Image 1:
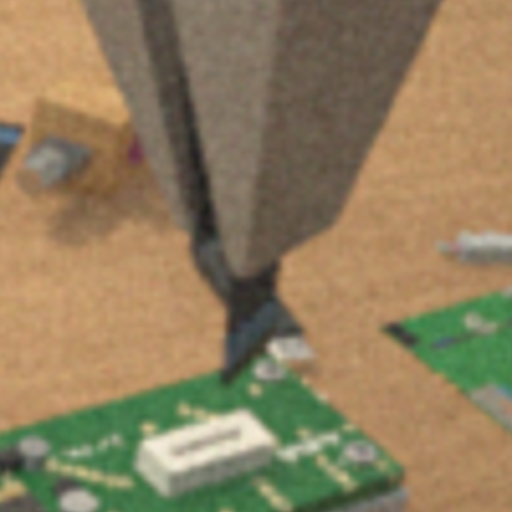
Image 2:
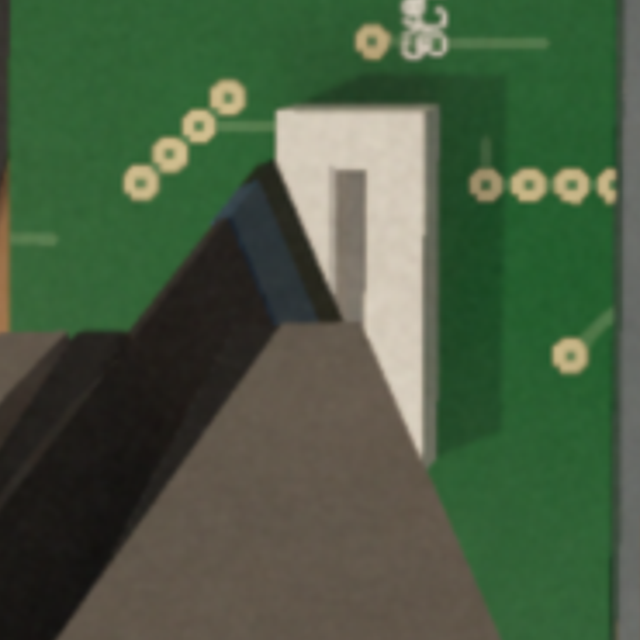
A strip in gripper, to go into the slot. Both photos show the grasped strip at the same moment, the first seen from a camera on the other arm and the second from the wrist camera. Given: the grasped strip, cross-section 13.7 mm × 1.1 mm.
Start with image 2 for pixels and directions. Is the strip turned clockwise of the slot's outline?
No.
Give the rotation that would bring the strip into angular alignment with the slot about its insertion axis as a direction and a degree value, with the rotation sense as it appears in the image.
clockwise 20 deg
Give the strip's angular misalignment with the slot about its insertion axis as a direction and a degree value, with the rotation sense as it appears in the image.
anticlockwise 20 deg
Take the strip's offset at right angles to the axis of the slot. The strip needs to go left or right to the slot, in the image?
Left
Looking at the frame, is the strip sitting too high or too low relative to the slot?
Too high
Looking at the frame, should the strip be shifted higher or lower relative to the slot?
Lower
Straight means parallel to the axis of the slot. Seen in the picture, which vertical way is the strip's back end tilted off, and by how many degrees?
Down, 10°
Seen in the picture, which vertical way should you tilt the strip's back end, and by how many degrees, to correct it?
Up, 10°
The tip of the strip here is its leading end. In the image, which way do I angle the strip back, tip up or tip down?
Tip down
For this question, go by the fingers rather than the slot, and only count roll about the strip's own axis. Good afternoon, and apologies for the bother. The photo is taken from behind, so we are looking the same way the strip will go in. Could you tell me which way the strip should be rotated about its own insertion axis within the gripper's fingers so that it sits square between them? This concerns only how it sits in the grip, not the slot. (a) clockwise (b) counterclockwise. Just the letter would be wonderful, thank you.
a
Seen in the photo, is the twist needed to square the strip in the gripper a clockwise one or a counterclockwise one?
It's a clockwise twist.
